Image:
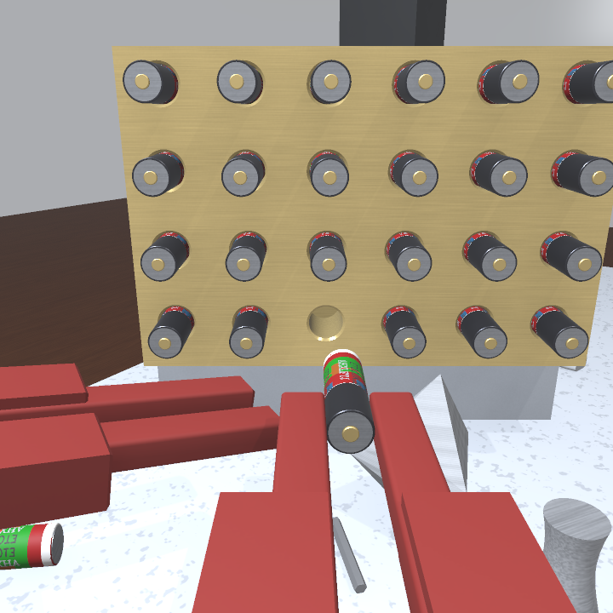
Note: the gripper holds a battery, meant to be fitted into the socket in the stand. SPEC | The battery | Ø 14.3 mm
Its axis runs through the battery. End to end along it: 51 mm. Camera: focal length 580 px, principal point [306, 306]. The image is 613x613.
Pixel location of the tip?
[342, 366]
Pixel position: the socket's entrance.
[325, 323]
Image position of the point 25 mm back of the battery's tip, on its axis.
[345, 395]
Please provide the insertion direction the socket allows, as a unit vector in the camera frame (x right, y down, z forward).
[0.00, -0.33, 0.95]
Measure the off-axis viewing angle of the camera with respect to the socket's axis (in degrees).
21
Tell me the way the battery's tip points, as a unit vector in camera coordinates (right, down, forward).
[0.01, -0.28, 0.96]
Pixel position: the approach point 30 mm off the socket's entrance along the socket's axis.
[328, 350]
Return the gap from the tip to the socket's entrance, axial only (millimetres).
43.3
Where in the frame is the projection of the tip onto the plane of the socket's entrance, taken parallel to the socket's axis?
[336, 325]
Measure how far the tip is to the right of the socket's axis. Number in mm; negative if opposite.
+4.6
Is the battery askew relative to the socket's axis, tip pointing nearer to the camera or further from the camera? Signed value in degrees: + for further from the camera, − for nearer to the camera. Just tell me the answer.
+3
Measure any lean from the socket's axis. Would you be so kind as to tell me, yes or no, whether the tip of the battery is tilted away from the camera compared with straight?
Yes
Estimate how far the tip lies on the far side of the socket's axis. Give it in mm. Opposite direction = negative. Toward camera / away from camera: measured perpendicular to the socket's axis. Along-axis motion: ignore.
+1.4
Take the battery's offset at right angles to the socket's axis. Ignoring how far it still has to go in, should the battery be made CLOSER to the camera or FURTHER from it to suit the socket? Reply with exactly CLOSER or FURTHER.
CLOSER
